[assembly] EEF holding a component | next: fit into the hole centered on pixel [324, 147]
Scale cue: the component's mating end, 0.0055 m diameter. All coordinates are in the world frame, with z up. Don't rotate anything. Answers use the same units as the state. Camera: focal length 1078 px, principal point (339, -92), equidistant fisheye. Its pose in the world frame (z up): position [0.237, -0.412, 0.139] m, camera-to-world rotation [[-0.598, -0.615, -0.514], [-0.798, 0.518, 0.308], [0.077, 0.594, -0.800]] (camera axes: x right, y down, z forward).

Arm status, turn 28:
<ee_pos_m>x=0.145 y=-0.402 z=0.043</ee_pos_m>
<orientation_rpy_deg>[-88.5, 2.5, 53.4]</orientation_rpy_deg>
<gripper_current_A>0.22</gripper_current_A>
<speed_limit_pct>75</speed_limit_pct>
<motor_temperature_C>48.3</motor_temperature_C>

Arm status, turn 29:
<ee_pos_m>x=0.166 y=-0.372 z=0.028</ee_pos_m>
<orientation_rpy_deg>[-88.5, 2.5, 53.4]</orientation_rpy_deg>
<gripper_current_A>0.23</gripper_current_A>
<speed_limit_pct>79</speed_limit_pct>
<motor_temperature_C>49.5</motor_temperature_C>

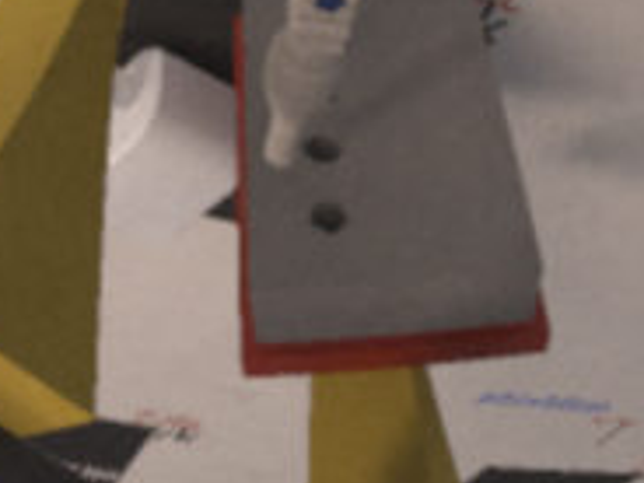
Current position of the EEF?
x=0.166 y=-0.372 z=0.028
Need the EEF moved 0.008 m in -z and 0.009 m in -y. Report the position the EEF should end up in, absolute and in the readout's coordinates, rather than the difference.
x=0.166 y=-0.381 z=0.020
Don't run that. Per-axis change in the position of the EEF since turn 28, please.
x=0.021 y=0.030 z=-0.015
